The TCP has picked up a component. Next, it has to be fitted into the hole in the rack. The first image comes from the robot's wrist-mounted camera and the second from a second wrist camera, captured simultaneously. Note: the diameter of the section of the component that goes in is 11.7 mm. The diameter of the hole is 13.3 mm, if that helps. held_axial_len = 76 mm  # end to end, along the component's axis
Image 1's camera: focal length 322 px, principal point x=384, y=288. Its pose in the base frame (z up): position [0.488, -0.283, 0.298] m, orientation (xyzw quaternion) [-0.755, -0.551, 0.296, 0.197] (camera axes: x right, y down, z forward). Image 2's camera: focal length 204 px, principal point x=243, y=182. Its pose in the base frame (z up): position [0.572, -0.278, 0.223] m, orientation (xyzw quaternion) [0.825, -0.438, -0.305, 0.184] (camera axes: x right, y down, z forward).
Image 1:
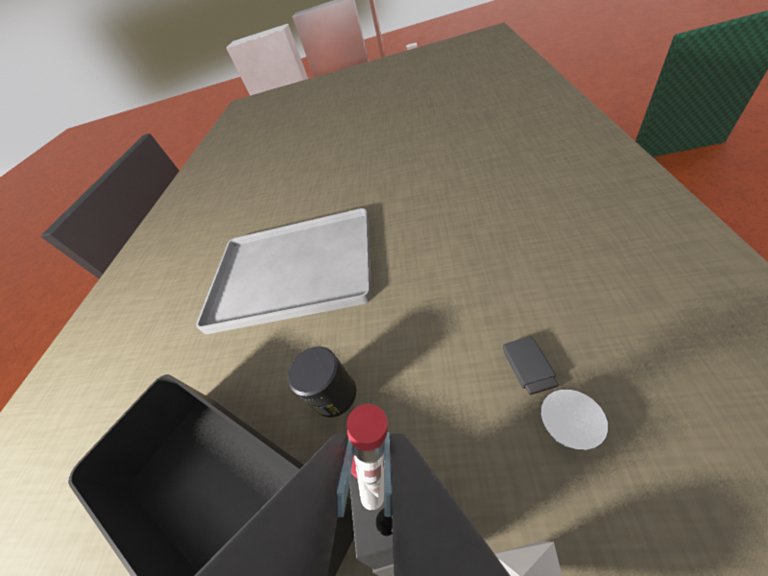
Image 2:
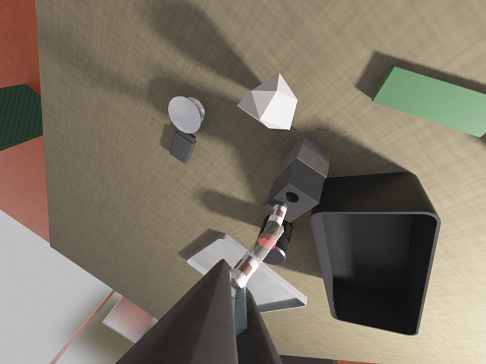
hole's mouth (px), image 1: x=387, y=521
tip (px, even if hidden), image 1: x=372, y=496
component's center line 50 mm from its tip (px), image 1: x=369, y=454
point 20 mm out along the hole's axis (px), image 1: x=377, y=511
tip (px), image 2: x=277, y=226
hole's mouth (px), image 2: x=291, y=197
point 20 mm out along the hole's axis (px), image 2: x=285, y=214
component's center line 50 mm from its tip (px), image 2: x=239, y=275
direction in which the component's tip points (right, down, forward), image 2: [0.59, -0.48, 0.65]
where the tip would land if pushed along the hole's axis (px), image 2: x=288, y=197
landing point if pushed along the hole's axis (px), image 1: x=388, y=514
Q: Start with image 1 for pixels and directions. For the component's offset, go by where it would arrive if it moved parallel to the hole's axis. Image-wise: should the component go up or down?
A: Down
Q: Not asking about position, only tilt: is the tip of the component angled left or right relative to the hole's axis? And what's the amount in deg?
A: left, 15.0°
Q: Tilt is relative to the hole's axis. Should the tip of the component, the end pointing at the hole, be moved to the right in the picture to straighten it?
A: Yes
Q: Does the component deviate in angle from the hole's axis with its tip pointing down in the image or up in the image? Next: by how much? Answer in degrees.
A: down, 0.9°
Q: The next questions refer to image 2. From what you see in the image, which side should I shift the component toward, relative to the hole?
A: The right
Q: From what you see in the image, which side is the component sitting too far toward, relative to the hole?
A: The left
